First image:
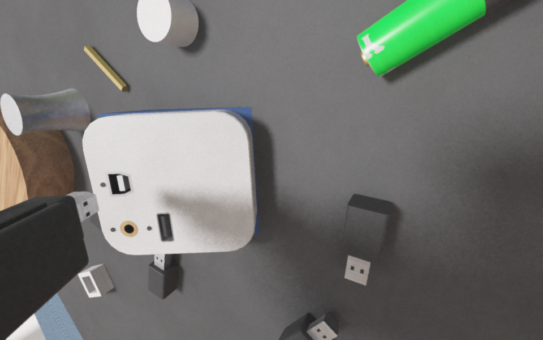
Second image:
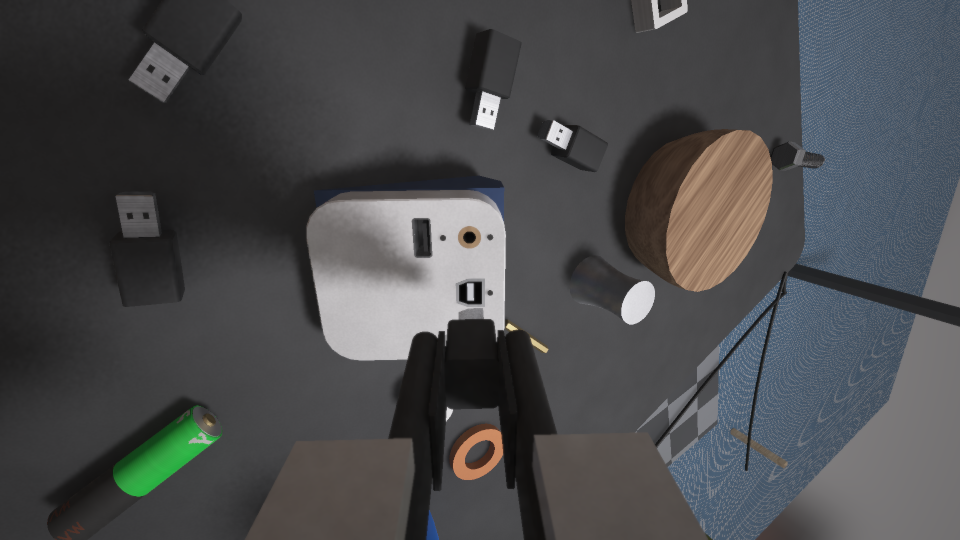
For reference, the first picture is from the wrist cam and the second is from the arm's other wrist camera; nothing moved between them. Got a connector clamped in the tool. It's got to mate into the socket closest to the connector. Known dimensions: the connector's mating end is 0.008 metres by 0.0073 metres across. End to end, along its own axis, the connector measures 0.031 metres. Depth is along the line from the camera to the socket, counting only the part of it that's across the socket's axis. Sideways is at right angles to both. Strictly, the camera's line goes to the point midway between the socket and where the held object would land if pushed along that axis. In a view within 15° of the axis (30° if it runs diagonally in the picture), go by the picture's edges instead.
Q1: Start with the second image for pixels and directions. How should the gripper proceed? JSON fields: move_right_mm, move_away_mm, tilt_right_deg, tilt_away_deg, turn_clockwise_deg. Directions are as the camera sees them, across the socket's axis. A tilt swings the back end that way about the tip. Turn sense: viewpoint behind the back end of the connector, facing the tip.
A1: {"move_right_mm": 0.0, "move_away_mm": 0.0, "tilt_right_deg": 0, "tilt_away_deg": 0, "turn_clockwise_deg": 0}
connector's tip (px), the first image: (87, 202)
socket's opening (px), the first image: (119, 184)
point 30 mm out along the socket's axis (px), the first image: (63, 216)
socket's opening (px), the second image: (470, 293)
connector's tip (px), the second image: (471, 319)
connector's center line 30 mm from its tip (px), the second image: (472, 381)
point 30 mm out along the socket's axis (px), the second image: (471, 337)
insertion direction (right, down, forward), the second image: [-0.02, -0.37, 0.93]
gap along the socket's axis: 19.6 mm
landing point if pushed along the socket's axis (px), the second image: (470, 293)
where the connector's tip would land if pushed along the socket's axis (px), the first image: (119, 184)
